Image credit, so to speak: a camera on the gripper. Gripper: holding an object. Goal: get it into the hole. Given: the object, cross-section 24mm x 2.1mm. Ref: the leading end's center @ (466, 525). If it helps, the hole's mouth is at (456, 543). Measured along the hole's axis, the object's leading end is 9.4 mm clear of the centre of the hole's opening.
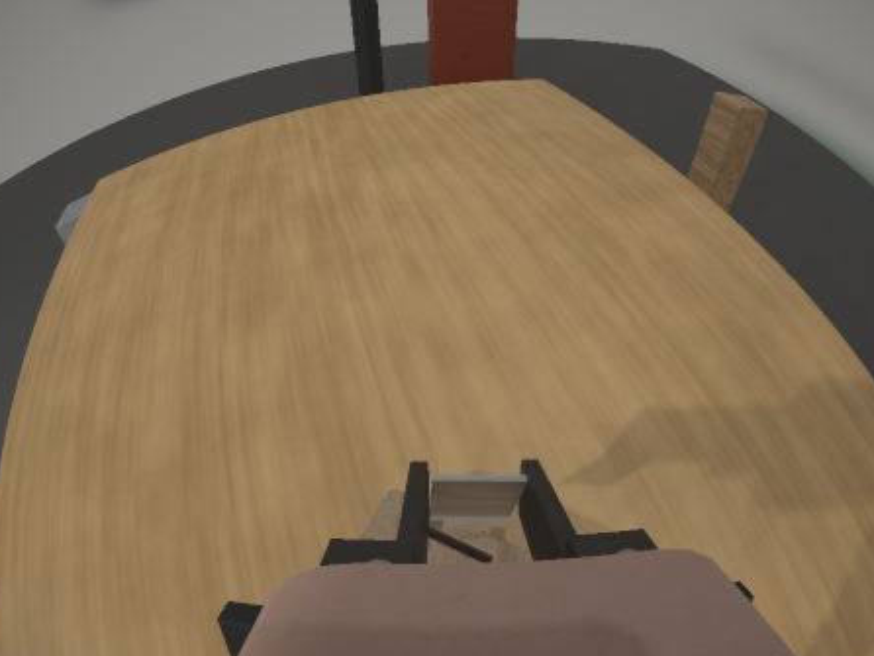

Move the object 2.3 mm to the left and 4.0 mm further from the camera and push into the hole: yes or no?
No. That move goes the wrong way. Tilt the object's upper end 4° to the left and 5° nearer to the camera, pivoting on its leading end. Twist it 28° clockwise, as seen from its upper end. Move the object 2.3 mm to the left and 4.0 mm nearer to the camera. Then push it straight in.
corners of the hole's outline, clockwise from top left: (424, 522), (494, 555), (489, 565), (419, 531)
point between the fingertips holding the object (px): (474, 487)
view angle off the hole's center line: 14°
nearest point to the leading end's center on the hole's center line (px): (457, 536)
